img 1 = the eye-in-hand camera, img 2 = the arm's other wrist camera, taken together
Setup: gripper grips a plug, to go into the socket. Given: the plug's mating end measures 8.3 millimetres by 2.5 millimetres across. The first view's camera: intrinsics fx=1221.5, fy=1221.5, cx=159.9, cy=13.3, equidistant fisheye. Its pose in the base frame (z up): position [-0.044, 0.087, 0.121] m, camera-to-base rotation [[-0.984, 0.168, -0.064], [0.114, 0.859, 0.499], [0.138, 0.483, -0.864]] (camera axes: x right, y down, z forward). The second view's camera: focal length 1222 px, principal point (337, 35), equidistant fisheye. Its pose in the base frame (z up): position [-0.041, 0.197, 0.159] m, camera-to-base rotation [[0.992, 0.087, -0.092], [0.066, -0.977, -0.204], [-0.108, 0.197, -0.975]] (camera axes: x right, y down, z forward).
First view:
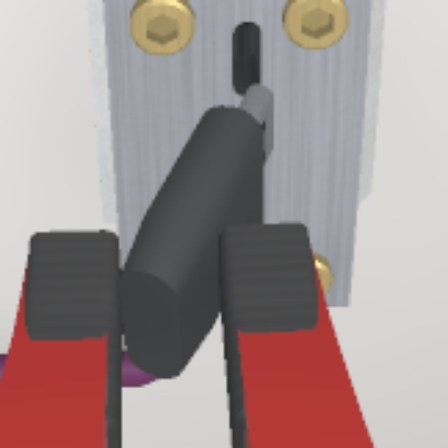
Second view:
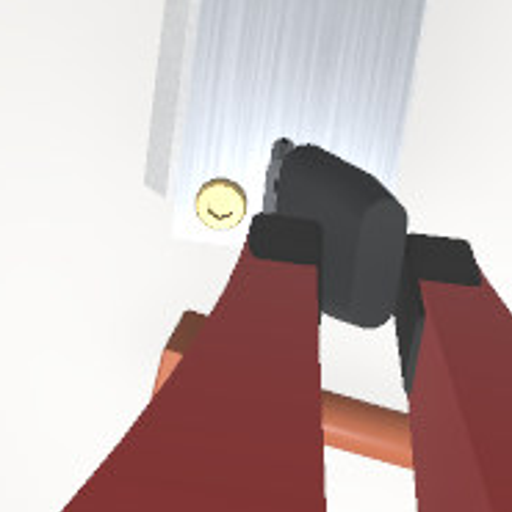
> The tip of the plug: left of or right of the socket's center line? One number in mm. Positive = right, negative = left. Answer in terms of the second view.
-0.6

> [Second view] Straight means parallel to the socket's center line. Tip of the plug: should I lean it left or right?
Right.

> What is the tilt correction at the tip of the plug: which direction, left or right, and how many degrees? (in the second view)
Right, 24°

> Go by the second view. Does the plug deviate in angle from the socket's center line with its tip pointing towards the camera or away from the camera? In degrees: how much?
Away, 6°

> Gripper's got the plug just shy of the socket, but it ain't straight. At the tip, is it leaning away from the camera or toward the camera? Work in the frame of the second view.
Away
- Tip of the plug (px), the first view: (261, 118)
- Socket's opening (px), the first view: (247, 59)
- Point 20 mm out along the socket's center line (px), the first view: (265, 185)
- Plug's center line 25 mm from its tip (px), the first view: (155, 319)
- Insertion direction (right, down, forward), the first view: [-0.02, -0.49, 0.87]
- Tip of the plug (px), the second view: (272, 194)
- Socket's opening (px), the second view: (280, 171)
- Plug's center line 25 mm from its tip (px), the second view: (374, 262)
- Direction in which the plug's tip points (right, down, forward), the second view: [-0.43, -0.14, 0.89]
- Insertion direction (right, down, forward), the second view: [-0.01, -0.22, 0.98]
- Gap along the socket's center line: 9.4 mm
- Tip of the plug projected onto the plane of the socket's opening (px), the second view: (276, 167)
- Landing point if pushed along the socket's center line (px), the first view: (253, 63)
